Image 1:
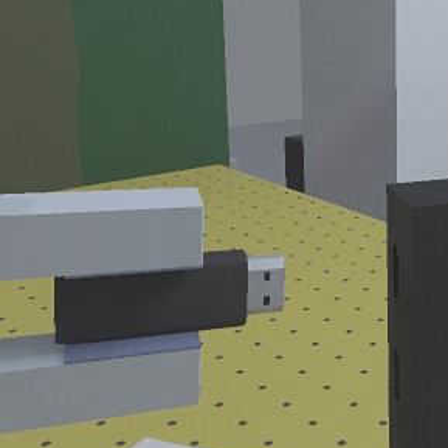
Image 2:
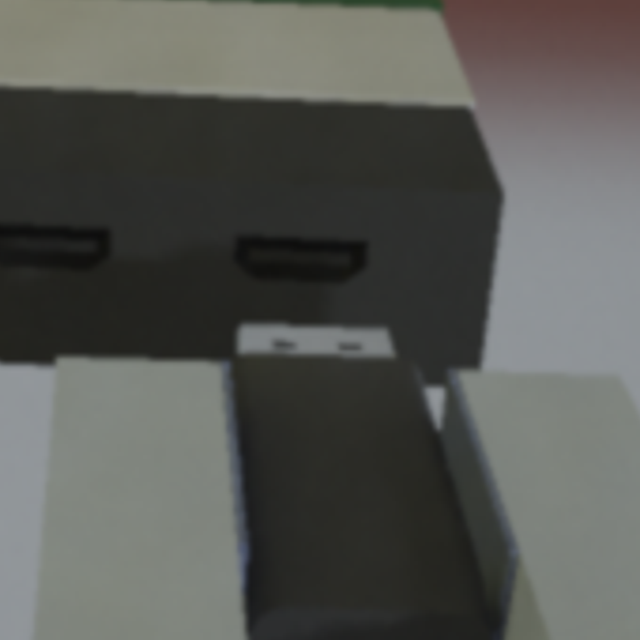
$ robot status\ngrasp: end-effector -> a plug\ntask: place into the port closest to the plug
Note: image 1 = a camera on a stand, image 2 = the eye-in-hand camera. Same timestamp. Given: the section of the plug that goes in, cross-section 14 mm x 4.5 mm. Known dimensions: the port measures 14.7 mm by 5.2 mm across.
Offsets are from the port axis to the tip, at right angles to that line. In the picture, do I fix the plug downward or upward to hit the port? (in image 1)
Fix it downward in the picture.

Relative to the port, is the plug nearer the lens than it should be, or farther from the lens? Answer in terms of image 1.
Farther

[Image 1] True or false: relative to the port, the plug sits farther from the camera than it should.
True

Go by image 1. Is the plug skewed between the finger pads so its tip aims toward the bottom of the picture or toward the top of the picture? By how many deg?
0°

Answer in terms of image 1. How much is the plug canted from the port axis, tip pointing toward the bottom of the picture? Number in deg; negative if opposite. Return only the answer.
2

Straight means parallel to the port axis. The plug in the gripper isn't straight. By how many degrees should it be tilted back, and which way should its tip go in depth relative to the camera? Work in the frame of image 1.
2°, tip toward the camera

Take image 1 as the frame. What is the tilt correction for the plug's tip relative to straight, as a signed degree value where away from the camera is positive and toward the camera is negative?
-2°
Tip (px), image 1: (283, 283)
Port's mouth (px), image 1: (395, 272)
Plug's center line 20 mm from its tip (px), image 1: (197, 291)
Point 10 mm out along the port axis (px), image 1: (357, 277)
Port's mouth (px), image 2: (300, 260)
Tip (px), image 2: (311, 347)
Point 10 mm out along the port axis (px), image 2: (302, 295)
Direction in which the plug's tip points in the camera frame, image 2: [0.02, -0.46, 0.89]
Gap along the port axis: 28.1 mm
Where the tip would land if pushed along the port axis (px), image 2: (303, 241)
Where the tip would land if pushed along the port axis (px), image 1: (393, 269)

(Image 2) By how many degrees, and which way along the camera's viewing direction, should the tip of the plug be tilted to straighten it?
2° away from the camera

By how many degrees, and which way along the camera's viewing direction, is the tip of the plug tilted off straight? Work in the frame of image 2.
2° toward the camera
